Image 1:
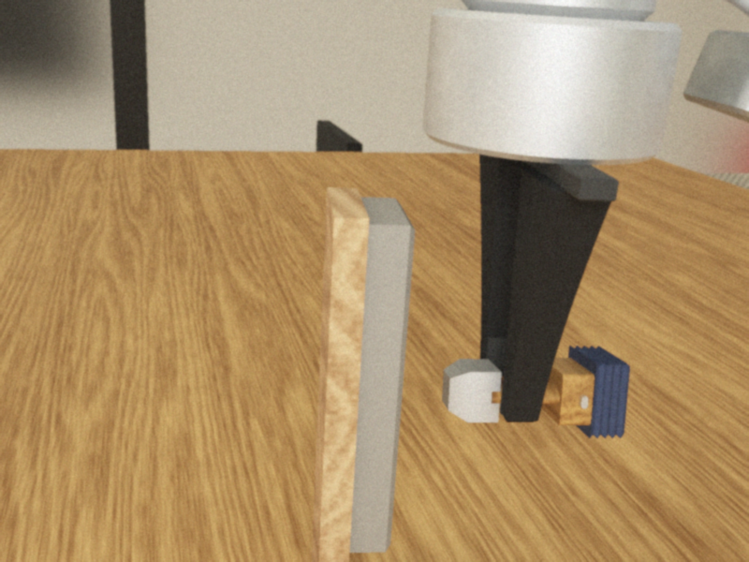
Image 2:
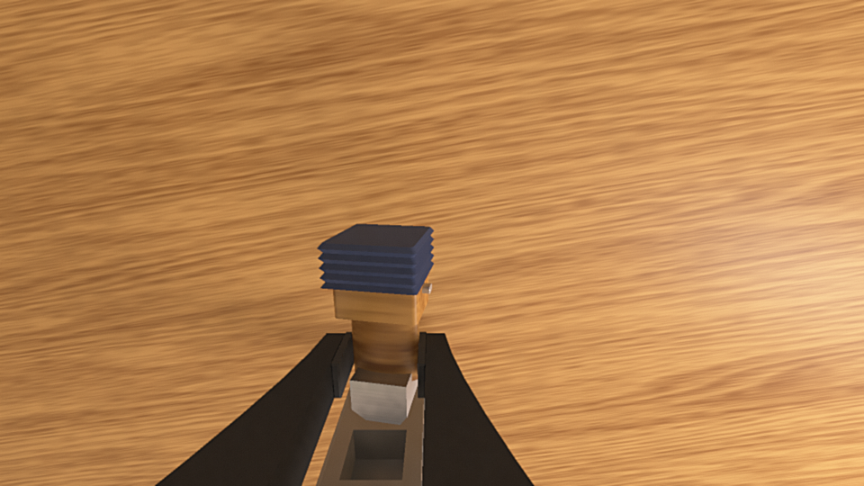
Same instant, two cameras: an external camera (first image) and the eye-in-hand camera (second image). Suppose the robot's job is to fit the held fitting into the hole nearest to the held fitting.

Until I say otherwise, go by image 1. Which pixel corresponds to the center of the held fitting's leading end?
(445, 389)

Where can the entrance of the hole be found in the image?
(395, 381)

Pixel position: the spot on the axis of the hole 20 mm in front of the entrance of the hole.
(449, 381)

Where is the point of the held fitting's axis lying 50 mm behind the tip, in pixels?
(580, 390)

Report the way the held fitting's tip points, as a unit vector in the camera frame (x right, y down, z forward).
[-0.99, -0.02, -0.12]

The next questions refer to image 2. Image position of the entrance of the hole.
(375, 452)

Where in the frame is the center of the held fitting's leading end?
(388, 409)

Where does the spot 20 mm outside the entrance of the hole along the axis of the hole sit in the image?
(373, 405)

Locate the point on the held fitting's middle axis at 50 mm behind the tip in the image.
(382, 273)

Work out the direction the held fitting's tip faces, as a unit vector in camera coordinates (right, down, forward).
[0.00, 0.96, 0.26]

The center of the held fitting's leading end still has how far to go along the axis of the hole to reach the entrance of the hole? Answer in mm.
17.7 mm

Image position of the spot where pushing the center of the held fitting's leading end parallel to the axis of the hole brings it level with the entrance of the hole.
(389, 450)

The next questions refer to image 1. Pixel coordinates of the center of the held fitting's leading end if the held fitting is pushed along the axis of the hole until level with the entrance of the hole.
(396, 389)

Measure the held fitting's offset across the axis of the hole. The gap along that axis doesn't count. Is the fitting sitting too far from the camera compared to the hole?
No

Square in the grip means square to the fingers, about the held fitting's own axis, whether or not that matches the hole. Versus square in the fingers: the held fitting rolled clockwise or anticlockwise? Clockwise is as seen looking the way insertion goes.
clockwise

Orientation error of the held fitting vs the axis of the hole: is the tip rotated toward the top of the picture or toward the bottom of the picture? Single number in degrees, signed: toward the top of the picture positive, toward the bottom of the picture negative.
0.0

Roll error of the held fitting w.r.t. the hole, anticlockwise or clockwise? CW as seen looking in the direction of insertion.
clockwise
